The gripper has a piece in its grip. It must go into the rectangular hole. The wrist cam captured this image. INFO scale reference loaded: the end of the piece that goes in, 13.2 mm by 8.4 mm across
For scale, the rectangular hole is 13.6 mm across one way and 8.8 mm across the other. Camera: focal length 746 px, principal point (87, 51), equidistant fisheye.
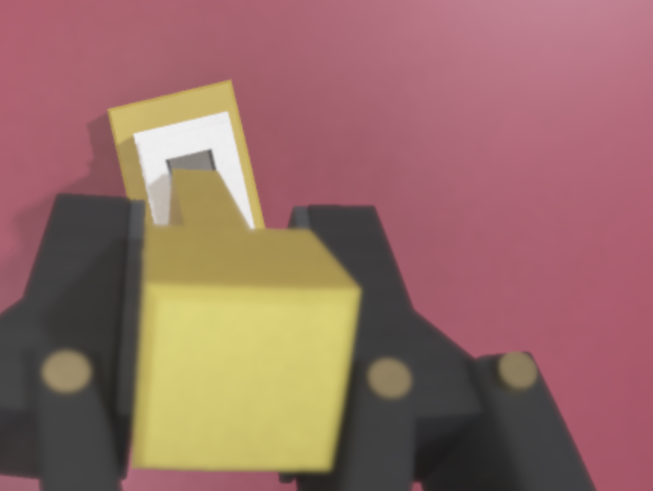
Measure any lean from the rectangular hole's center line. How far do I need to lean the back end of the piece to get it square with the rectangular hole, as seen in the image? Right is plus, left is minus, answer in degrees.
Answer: -3°
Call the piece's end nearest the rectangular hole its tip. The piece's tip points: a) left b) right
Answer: a
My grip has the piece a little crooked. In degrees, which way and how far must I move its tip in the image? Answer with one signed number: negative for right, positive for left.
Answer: -3°
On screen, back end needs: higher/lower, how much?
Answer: Higher, 8°
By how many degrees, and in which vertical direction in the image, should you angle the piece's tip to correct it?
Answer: 8° down
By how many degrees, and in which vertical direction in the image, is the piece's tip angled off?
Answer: 8° up
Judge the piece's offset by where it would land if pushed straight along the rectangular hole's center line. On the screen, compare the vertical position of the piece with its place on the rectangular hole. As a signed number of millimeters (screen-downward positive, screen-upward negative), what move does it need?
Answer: -2.7 mm
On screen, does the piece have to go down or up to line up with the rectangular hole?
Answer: Up
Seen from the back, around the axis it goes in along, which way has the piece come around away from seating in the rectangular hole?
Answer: Clockwise
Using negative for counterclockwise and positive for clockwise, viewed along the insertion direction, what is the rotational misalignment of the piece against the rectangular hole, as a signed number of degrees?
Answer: +16°
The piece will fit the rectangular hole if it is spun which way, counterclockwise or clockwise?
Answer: counterclockwise
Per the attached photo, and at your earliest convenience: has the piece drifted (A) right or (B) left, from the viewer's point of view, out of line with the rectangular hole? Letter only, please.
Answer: B
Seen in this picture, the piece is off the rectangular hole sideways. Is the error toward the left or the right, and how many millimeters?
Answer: Toward the left, 0.7 mm
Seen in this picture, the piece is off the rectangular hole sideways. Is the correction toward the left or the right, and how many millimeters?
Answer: Toward the right, 0.7 mm
